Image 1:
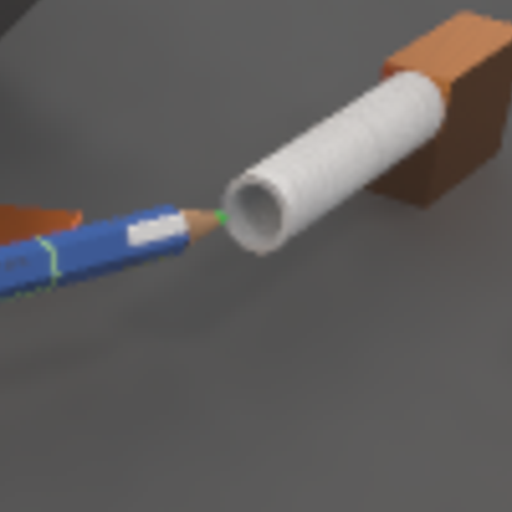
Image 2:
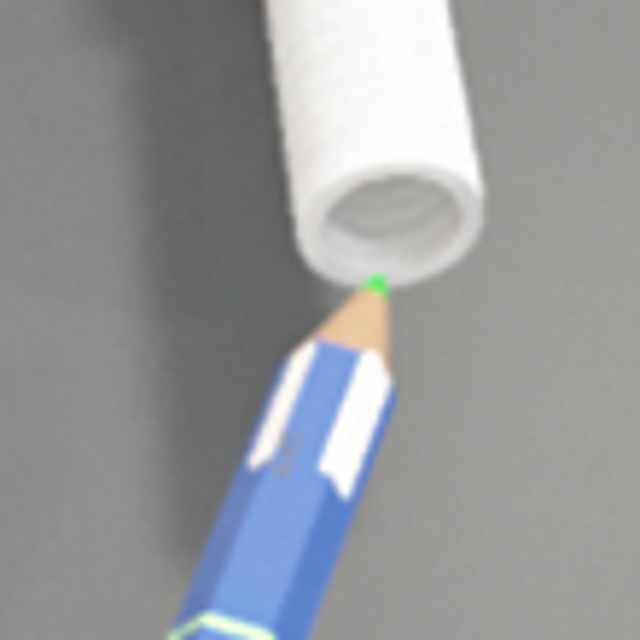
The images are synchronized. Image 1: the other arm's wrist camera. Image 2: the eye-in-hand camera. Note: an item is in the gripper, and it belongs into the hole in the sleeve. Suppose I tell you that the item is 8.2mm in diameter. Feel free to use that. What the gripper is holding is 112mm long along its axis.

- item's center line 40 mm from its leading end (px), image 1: (19, 270)
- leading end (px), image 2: (379, 276)
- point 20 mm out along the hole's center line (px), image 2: (425, 440)
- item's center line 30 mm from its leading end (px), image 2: (255, 593)
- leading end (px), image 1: (227, 217)
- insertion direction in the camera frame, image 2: [0.00, -0.83, 0.56]

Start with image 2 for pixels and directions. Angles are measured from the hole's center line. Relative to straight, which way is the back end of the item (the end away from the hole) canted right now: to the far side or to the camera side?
Camera side
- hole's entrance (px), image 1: (255, 214)

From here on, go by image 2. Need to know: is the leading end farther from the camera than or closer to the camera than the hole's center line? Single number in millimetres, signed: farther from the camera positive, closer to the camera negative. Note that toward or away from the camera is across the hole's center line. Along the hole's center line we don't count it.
-1.8

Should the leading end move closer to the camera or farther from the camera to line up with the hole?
farther
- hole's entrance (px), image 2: (390, 225)

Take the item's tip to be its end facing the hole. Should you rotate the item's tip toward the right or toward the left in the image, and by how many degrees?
Toward the left, 20.9°

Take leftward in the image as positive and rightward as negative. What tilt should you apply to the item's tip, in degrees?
20.9°
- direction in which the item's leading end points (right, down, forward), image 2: [0.38, -0.76, 0.53]
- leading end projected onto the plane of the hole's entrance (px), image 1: (247, 203)
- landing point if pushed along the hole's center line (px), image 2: (369, 212)
